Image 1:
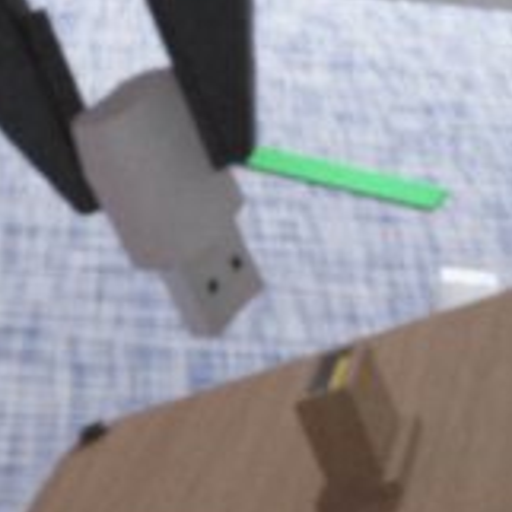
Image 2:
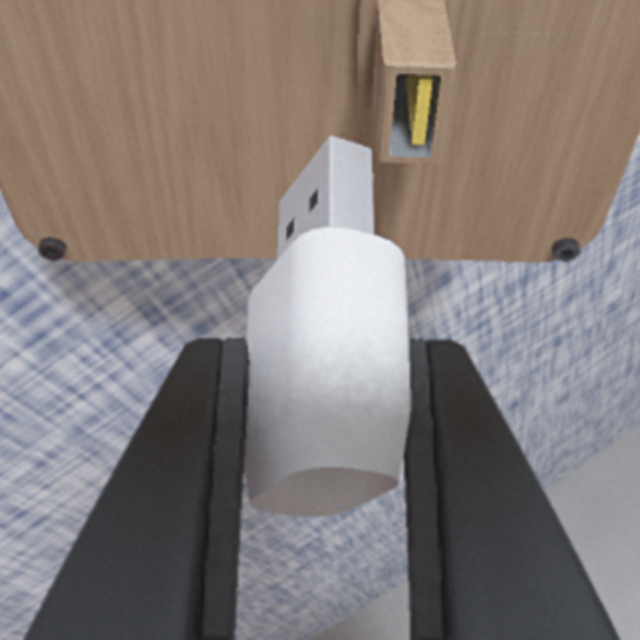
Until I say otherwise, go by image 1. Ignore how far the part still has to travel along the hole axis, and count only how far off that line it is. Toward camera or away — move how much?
4.9 mm toward the camera.
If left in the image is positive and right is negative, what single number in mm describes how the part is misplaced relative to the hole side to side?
+8.8 mm
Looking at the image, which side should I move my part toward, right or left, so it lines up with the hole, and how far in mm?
Right, 8.8 mm
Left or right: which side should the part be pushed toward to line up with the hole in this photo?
right
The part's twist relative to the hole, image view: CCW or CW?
CW
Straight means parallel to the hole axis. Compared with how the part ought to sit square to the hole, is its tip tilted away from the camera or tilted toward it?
Away from the camera
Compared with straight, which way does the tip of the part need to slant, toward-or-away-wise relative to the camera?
Toward the camera
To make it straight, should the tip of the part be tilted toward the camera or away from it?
The tip should be tilted 6° toward the camera.
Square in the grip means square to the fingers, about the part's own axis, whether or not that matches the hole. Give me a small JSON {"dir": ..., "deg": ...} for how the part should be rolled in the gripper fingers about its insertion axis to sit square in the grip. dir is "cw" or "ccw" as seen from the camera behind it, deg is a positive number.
{"dir": "ccw", "deg": 26}
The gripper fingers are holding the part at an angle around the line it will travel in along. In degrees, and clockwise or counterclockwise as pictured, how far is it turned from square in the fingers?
26 degrees, clockwise
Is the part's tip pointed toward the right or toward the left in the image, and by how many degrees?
Toward the right, 2°
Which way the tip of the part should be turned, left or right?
It should be turned to the left.
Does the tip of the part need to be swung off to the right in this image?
No.
